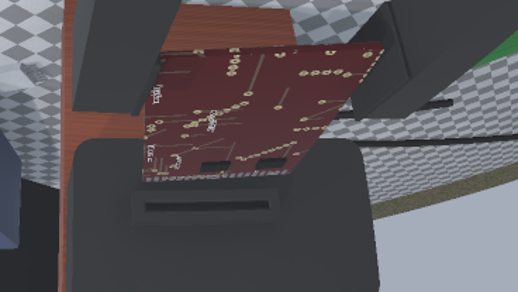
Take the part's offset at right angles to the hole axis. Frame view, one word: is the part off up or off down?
up
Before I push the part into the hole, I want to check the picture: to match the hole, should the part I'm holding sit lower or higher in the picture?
lower
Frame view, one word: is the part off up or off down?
up
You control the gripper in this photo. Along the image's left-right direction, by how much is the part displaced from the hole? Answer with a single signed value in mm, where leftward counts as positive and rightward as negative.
+6.3 mm
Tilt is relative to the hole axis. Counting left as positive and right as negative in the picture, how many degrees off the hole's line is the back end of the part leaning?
10°
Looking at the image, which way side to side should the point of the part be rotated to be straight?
Left
